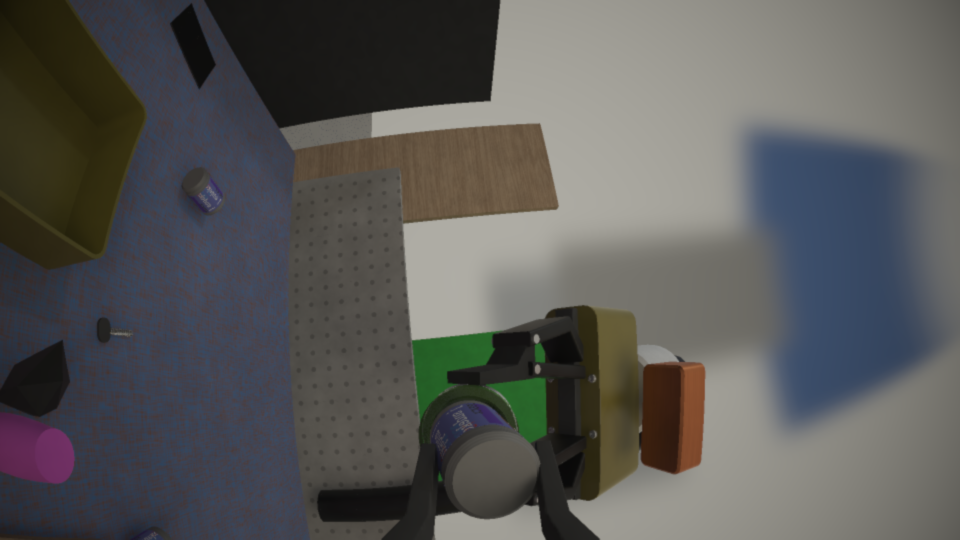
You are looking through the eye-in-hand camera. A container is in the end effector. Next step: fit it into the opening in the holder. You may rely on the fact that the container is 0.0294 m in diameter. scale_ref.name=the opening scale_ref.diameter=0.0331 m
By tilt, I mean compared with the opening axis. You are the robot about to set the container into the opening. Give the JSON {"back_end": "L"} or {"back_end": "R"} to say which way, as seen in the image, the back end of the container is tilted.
{"back_end": "R"}
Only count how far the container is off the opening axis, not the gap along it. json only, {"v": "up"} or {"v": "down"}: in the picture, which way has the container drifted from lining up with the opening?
{"v": "up"}
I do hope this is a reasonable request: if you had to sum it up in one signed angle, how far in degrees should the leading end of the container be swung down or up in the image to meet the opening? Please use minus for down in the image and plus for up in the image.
-6°
